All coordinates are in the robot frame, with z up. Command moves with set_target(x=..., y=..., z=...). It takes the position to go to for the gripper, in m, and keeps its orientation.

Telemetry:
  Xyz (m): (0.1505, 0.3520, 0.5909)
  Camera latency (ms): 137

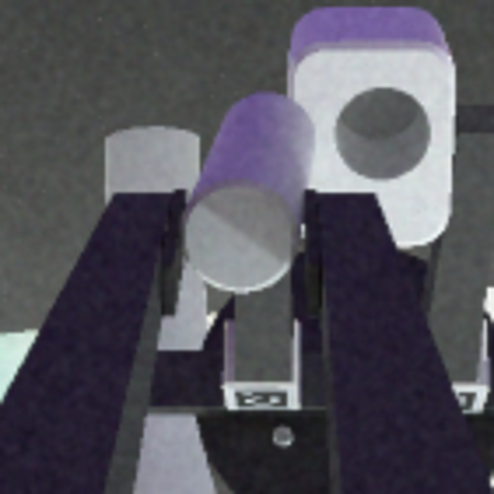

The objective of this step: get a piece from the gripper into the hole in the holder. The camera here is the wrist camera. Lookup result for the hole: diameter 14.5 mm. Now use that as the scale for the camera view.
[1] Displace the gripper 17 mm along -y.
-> set_target(x=0.1505, y=0.3350, z=0.5909)

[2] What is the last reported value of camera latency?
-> 137 ms
